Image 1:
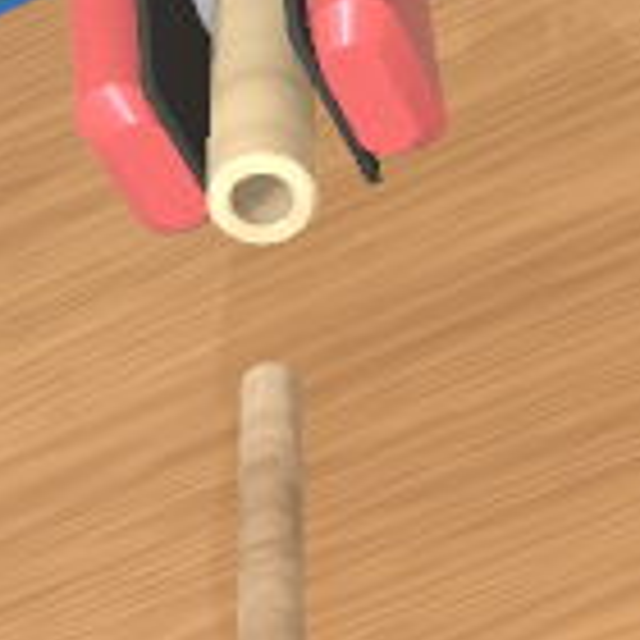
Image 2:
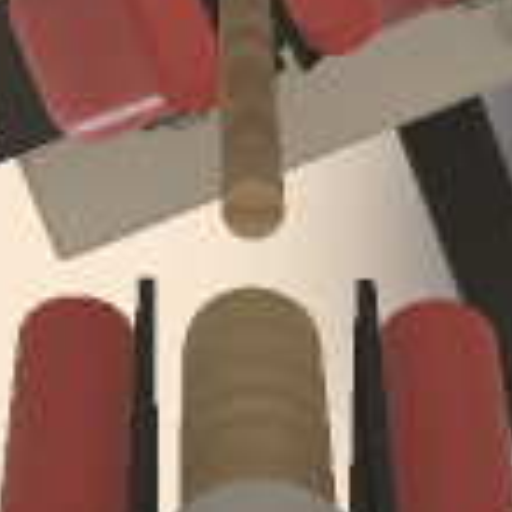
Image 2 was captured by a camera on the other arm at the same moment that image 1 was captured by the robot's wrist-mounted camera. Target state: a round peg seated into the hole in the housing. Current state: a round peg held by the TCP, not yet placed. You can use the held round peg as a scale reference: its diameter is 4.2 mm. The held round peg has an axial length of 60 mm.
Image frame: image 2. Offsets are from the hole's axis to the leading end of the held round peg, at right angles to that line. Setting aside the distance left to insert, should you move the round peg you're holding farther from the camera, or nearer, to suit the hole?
Farther

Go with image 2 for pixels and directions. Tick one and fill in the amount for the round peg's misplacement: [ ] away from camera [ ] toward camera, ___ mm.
Toward camera, 1 mm

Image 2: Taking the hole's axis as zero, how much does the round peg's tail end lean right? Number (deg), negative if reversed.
0

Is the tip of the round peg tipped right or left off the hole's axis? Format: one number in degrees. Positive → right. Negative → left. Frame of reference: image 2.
0

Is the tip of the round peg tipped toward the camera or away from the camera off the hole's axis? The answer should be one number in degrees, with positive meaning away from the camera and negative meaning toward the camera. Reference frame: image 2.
0
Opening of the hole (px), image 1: [262, 202]
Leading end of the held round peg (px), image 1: [271, 386]
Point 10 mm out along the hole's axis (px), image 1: [261, 284]
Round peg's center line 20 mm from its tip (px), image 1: [271, 586]
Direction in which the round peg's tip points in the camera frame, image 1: [0.04, -0.68, 0.74]
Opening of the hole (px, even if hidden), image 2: [252, 349]
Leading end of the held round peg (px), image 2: [253, 209]
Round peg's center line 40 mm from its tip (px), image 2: [245, 28]
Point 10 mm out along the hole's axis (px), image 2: [250, 285]
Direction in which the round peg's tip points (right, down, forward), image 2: [-0.04, 0.27, -0.96]
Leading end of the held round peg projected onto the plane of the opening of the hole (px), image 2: [257, 333]
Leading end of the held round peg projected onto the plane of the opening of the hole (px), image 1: [271, 212]
